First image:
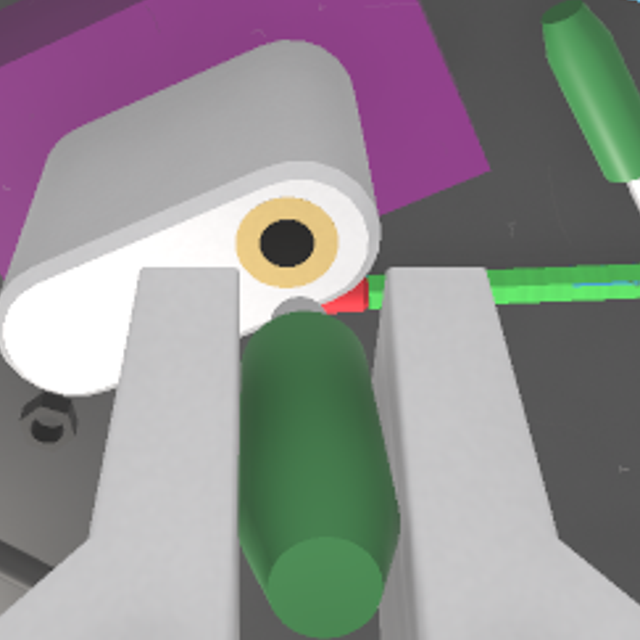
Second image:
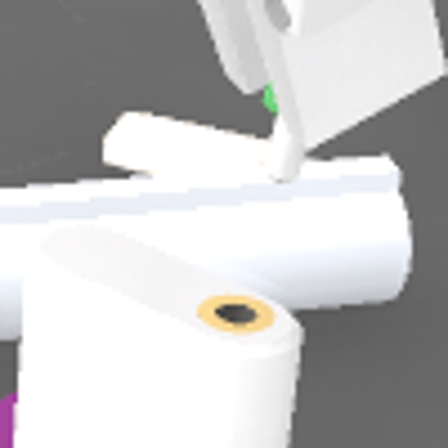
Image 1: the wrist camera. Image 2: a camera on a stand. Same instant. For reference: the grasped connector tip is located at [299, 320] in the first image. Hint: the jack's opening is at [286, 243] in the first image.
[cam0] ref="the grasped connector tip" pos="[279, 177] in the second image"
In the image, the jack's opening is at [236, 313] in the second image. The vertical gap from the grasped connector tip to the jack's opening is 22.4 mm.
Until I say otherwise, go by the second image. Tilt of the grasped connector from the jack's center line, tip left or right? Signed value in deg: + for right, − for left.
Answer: -8.7
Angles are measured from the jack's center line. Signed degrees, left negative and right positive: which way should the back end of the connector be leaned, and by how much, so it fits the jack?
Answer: -8.7°
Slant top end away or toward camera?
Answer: toward
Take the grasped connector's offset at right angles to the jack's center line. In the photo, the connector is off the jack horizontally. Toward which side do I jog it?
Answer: The left side
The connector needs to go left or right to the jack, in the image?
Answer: Left
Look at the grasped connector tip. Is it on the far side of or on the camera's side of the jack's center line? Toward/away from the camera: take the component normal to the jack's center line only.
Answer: far side
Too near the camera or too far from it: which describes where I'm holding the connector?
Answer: Too far from it.
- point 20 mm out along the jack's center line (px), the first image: [292, 343]
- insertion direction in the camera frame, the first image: [0.00, -0.42, 0.91]
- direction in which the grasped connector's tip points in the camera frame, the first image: [0.00, -0.26, 0.97]
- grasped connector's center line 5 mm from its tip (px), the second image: [288, 146]
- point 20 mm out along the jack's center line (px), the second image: [250, 194]
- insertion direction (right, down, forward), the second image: [-0.07, 0.83, 0.55]
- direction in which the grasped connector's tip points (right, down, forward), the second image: [-0.23, 0.85, 0.48]
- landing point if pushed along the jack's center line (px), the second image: [262, 311]
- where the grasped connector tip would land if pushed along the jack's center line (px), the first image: [292, 210]
